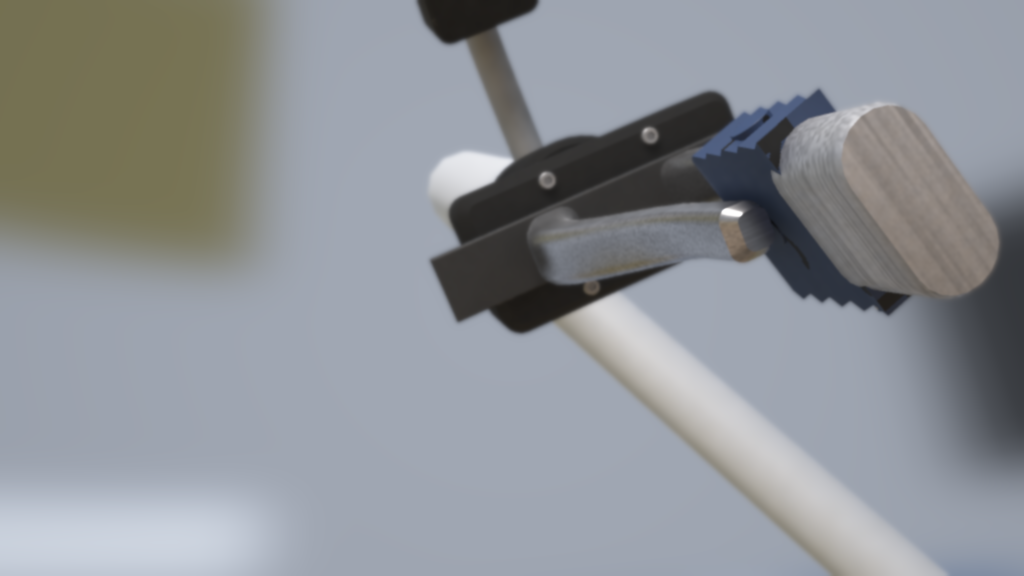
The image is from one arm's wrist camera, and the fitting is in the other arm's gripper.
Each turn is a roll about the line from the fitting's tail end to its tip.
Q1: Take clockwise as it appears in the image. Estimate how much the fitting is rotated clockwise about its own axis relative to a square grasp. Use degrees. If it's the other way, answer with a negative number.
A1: -17

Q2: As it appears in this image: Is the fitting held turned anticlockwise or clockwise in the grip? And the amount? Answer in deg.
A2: 17° anticlockwise

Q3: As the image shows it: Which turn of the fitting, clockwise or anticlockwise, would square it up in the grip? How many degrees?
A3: 17° clockwise
